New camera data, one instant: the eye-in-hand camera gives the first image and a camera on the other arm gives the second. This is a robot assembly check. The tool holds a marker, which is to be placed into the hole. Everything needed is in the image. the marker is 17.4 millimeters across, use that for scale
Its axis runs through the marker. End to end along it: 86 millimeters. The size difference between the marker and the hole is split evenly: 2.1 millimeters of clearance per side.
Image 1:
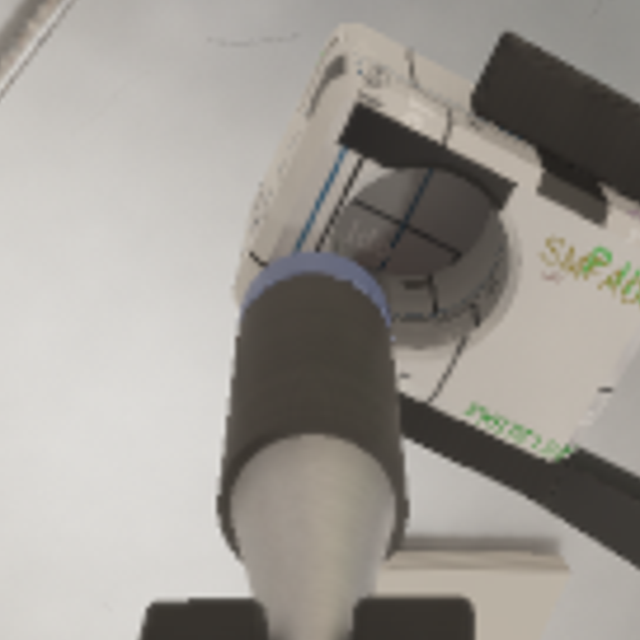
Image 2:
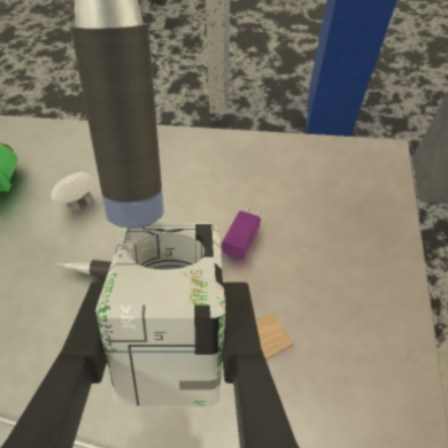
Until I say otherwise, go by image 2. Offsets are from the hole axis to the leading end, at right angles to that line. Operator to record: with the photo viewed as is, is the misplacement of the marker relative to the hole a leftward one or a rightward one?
Leftward
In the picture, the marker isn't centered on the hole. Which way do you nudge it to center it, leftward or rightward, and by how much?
Rightward, 8.6 mm
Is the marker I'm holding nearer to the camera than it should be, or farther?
It's farther than it should be.
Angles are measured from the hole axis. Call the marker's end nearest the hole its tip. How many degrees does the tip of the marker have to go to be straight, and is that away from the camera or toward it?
1.6°, toward the camera
